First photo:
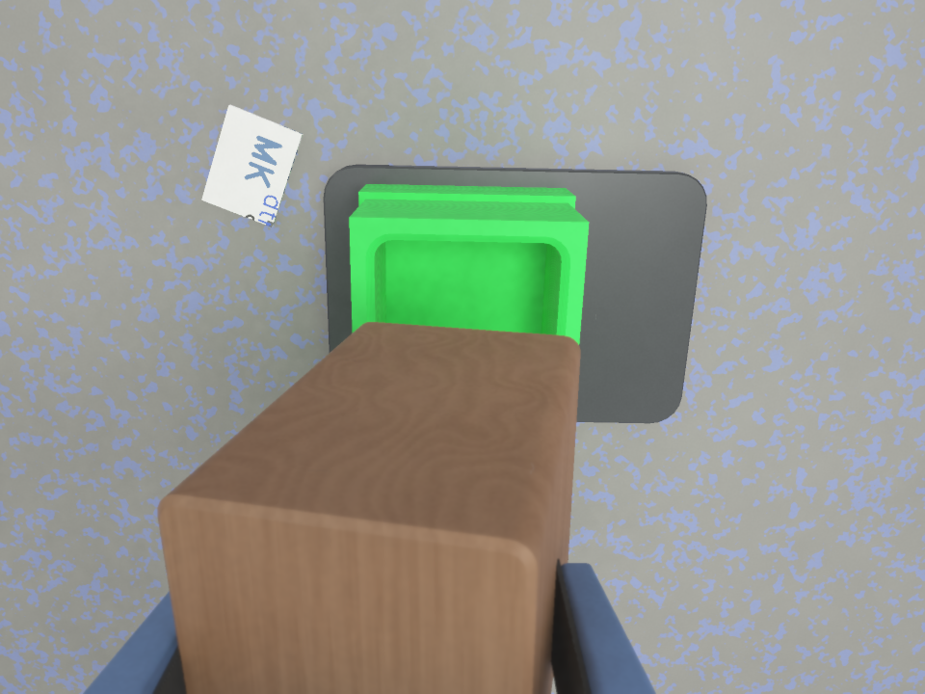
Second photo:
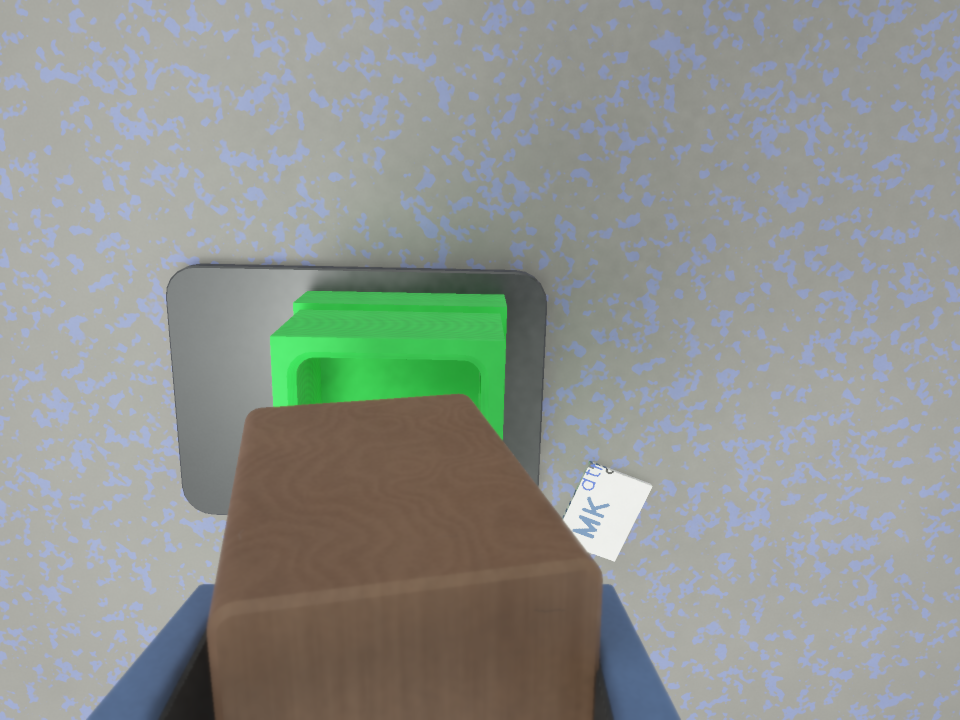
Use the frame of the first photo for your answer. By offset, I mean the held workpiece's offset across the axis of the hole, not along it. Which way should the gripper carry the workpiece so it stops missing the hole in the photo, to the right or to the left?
It should carry it to the right.
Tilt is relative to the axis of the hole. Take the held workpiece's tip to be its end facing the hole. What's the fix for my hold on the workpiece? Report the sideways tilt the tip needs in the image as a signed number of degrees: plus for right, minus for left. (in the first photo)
-13°
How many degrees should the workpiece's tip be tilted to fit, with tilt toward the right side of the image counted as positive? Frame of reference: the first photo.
-13°
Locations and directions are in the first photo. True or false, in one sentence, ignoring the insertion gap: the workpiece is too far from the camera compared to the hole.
True, it is too far from the camera.
